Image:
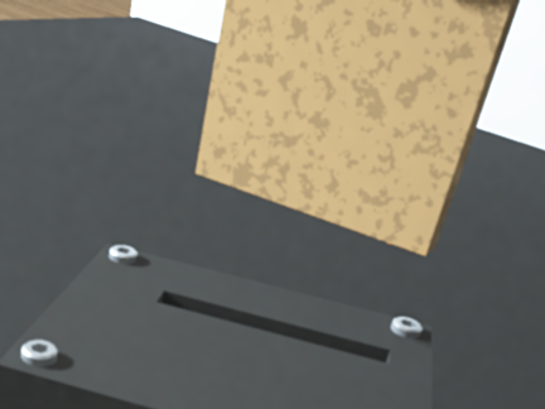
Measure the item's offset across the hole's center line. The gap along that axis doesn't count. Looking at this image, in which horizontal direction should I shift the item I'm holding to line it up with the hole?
To the left.

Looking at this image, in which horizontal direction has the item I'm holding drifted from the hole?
To the right.

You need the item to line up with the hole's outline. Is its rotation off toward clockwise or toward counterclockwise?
It's off toward clockwise.

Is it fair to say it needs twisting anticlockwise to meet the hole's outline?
Yes

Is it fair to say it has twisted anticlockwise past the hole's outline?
No
